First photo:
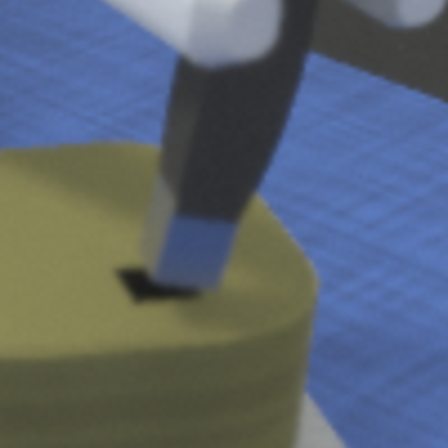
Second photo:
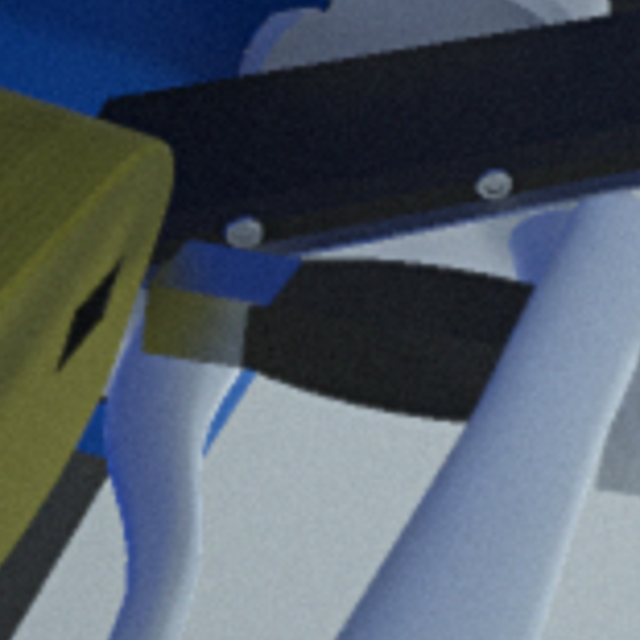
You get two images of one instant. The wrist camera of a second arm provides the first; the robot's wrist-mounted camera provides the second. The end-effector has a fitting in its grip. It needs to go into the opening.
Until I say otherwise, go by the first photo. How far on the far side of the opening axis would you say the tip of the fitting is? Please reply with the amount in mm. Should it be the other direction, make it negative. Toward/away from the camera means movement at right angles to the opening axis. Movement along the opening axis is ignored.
-3
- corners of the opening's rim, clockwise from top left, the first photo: [113, 269], [180, 263], [203, 297], [135, 303]
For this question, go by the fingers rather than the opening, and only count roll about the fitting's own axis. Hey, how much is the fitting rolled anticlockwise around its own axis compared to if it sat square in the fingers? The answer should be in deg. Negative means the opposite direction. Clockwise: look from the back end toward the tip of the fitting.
-20.5
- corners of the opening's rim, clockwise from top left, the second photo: [123, 255], [103, 316], [55, 374], [75, 311]
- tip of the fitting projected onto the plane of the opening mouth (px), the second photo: [116, 281]
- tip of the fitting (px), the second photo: [164, 295]
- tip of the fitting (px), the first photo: [176, 270]
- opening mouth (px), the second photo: [90, 314]
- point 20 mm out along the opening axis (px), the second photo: [426, 412]
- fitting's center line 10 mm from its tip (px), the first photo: [212, 152]
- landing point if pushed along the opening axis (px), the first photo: [173, 301]
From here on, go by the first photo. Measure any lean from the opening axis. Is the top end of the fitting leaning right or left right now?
Right
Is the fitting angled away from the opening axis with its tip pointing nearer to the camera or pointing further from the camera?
nearer
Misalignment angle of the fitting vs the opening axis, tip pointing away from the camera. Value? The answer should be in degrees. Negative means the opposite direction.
-3.6
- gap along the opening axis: 3 mm
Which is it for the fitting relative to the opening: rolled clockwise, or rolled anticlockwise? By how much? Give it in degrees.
5.4° clockwise
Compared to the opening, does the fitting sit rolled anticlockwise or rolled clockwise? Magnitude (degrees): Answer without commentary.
5.4° clockwise
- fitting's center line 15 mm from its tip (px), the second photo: [417, 338]
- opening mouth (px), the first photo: [158, 283]
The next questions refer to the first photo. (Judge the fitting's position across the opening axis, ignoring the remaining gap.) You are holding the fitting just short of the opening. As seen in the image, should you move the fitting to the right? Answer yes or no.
No
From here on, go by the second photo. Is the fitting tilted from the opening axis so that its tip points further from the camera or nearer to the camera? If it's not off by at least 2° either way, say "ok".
further
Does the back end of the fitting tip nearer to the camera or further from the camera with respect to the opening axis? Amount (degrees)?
7.5° nearer
